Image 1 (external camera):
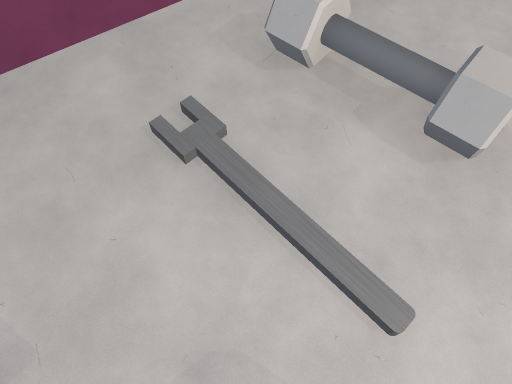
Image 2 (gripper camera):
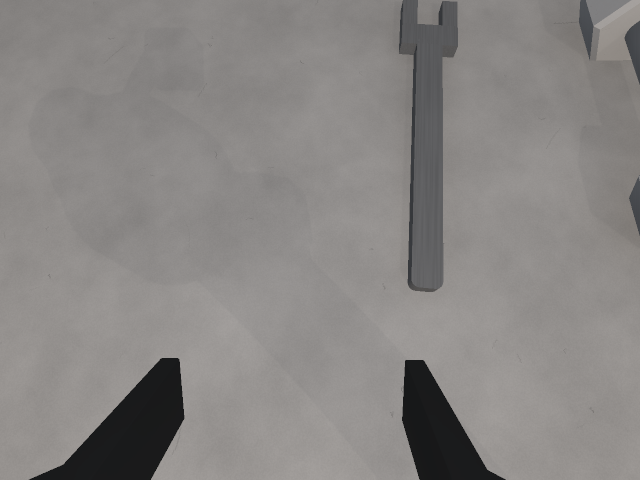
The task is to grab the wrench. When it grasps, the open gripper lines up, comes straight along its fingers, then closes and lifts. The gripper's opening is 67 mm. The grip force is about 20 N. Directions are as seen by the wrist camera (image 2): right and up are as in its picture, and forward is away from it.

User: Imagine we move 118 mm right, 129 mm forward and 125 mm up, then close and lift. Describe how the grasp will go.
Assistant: A finger hits the wrench on the way in.

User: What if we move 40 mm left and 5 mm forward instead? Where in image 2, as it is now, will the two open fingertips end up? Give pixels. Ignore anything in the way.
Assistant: [60, 384] and [271, 386]

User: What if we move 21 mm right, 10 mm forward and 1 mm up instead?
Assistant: [257, 375] and [462, 377]

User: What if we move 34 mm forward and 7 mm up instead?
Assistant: [213, 338] and [384, 339]

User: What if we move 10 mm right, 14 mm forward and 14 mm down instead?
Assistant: [227, 413] and [424, 415]
